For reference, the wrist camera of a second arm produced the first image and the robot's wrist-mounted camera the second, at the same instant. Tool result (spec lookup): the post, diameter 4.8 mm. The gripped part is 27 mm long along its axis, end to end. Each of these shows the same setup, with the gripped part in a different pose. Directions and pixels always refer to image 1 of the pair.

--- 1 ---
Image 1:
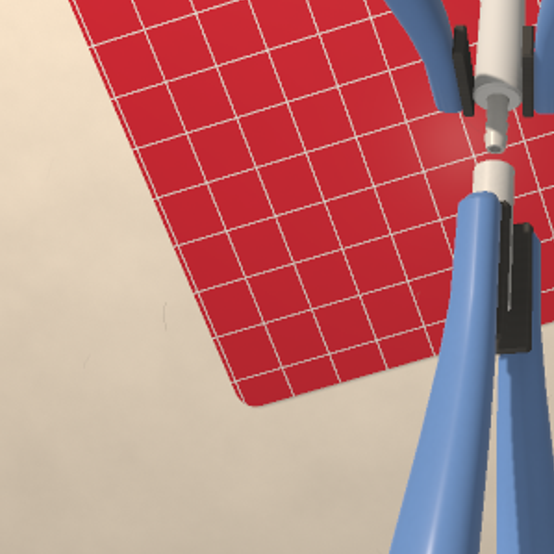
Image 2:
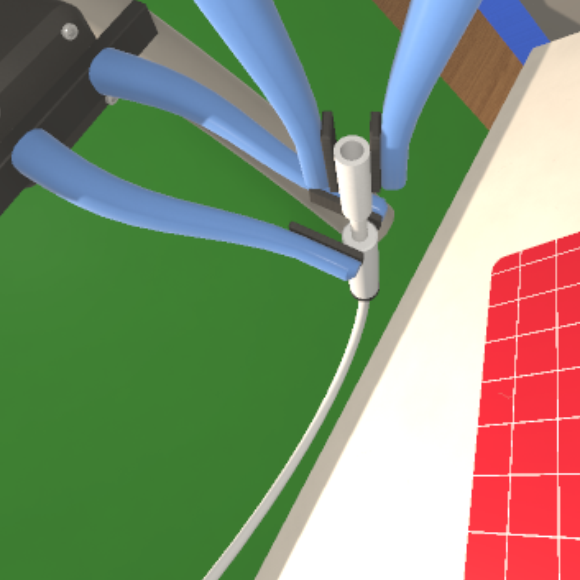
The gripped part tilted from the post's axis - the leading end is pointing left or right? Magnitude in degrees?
0 degrees

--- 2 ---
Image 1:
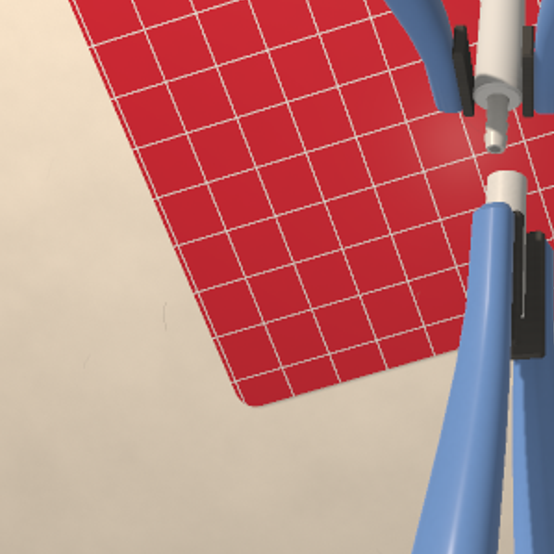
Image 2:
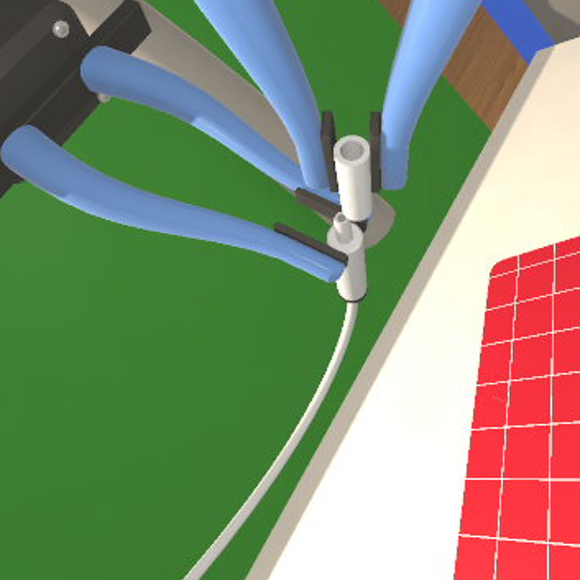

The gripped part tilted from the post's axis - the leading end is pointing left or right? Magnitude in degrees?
0 degrees

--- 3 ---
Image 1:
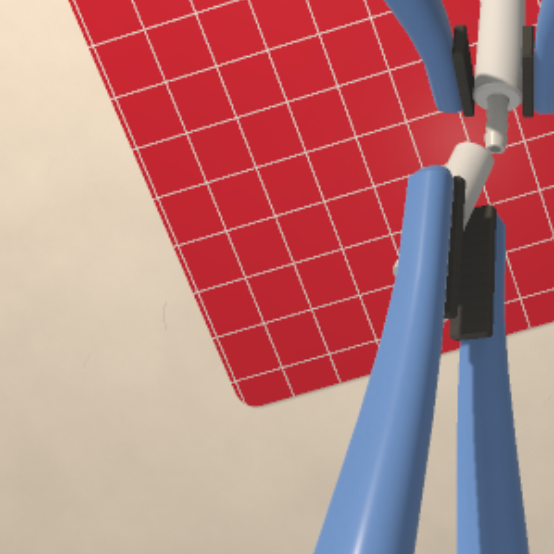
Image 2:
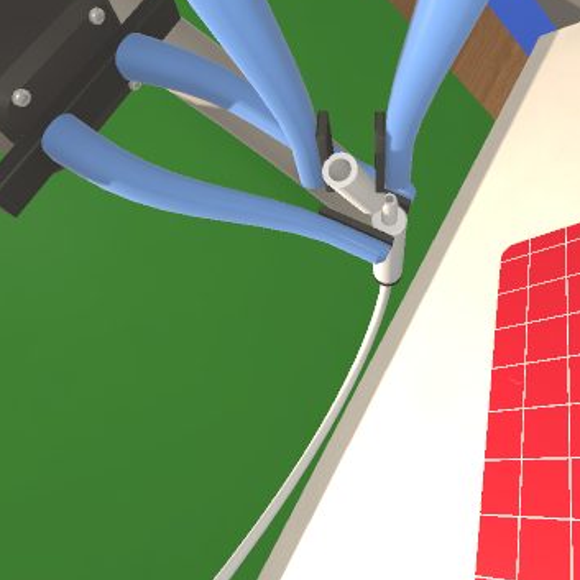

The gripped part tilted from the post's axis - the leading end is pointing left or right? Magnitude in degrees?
Right, 18 degrees
